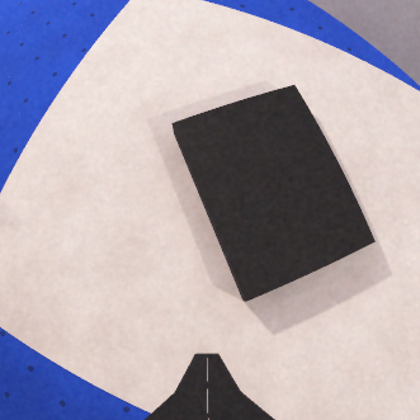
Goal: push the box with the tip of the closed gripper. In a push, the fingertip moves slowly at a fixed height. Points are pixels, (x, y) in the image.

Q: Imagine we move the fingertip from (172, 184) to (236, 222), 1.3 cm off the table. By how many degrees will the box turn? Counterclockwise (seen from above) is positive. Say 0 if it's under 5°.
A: 16
